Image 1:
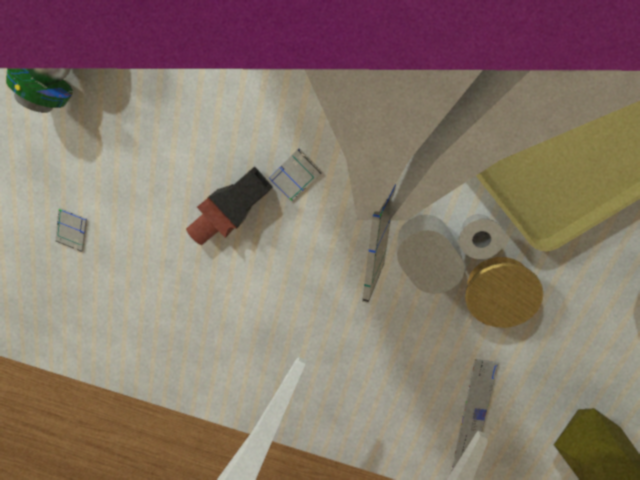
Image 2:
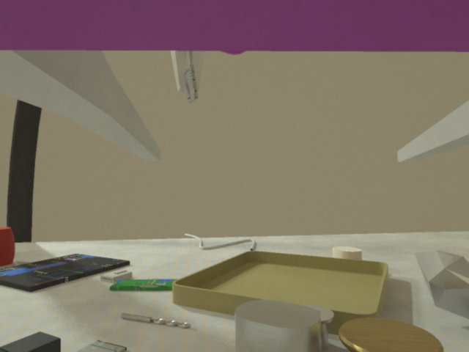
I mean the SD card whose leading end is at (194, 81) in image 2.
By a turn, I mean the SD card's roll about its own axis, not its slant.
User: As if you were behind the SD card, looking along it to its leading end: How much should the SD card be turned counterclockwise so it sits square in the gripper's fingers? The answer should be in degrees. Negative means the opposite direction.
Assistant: +19
